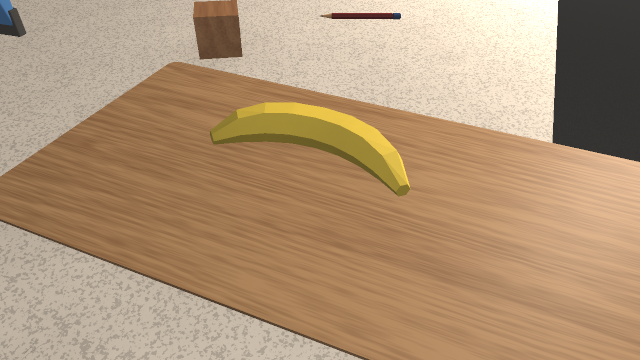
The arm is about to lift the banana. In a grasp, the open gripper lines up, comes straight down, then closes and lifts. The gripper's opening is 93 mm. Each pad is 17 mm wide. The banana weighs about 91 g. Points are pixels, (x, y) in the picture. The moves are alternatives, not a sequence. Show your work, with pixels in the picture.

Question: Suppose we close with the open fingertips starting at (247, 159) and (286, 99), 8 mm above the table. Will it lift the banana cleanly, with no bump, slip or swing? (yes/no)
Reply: Way in: clear.
The fingers overlap it by 21 mm from their tips.
Width at the pads: 35 mm
Once gripped, the pads press on it about 5° from head-on.
Weight: about 91 g
Center of mass: (315, 134), 44 mm horizontally from the middle of where it's gripped
The pads can hold that.
Answer: yes

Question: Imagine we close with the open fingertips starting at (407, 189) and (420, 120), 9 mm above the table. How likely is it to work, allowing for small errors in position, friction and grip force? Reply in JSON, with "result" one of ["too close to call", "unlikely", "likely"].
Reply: Way in: clear.
The fingers overlap it by 9 mm from their tips.
They meet a corner or a slope.
That's too steep for friction to hold.
Answer: {"result": "unlikely"}

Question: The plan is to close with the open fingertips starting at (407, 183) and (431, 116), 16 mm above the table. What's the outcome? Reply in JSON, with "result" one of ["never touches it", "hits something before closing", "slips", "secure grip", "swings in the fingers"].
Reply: Way in: clear.
The fingers overlap it by 1 mm from their tips.
They meet a corner or a slope.
That's too steep for friction to hold.
Answer: {"result": "slips"}

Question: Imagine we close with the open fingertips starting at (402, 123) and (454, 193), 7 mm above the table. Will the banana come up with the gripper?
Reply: Way in: clear.
Between the pads: nothing. They close 15 mm to the side of it.
Answer: No.

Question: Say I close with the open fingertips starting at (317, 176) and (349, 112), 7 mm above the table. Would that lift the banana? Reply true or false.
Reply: Way in: clear.
The fingers overlap it by 22 mm from their tips.
Width at the pads: 38 mm
Once gripped, the pads press on it head-on.
Weight: about 91 g
Center of mass: (315, 134), 17 mm horizontally from the middle of where it's gripped
The pads can hold that.
Answer: true
